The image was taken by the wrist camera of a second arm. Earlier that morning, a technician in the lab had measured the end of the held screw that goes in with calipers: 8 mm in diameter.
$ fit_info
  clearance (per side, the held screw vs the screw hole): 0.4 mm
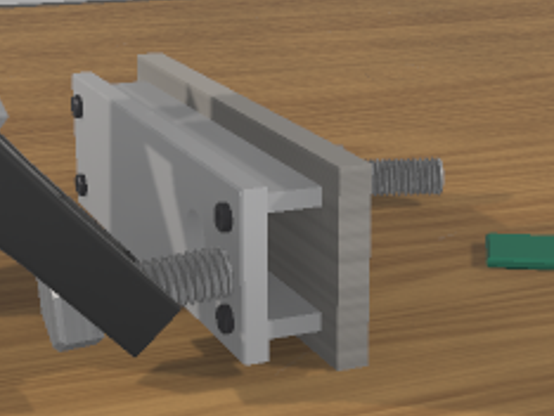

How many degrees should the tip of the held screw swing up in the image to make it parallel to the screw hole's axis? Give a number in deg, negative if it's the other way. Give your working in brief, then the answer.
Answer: Tip at (225, 271)
20 mm back along its center line: (92, 297)
If it were straight, that would be at (92, 289)
The difference has a component of 8.2 px down in the image
At about 7.07 px/mm, that's 8.2 / 7.07 = 1.2 mm
Its back end leans asin(1.2 / 20) = 3° that way, so its tip points up in the image
So: -3
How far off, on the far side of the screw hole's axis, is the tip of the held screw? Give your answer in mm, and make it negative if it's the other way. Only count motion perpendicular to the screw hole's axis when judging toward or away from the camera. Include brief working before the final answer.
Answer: Tip at (225, 271), screw hole at (195, 237)
Gap along the axis ≈ 0.4 mm
Pushed straight in, it lands at (227, 270)
Its miss has a component of 27.8 px toward the camera
Scale that way ≈ 2.13 px/mm
Offset = 27.8 / 2.13 = 13.1 mm
So: -13.1
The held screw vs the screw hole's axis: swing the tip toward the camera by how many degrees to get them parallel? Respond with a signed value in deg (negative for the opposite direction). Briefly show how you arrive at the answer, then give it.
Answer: If it were straight, the held screw would be seen about 71° from end-on
It's seen about 73° from end-on
Its back end leans 73 - 71 = 2° away from the camera, so its tip points toward the camera
So: -2
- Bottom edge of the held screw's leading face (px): (230, 296)
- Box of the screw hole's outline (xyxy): [185, 209, 204, 264]
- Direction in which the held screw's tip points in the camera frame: [0.91, -0.19, 0.36]
